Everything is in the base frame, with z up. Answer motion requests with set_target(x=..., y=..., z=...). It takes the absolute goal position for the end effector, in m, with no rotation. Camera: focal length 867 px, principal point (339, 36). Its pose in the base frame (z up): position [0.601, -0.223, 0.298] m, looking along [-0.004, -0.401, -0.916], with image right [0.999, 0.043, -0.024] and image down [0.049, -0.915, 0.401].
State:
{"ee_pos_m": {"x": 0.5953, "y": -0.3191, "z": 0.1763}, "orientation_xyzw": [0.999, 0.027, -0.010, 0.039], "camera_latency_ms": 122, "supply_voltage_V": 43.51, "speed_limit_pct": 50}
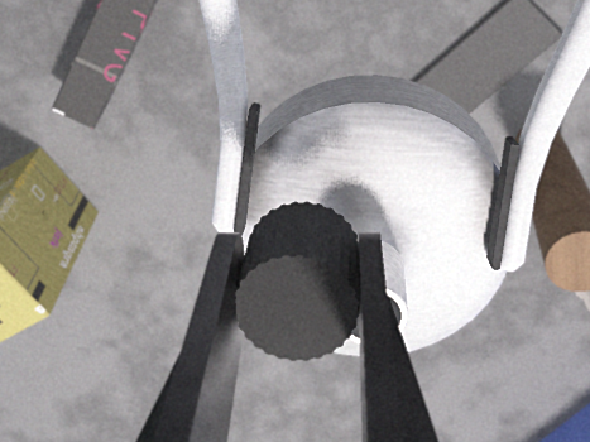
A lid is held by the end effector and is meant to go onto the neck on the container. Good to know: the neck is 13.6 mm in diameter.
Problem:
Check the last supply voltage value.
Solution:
43.51 V

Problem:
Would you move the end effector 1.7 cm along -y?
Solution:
set_target(x=0.5953, y=-0.3361, z=0.1763)

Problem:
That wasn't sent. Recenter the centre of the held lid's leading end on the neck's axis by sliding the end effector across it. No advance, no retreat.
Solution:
set_target(x=0.6082, y=-0.3344, z=0.1775)
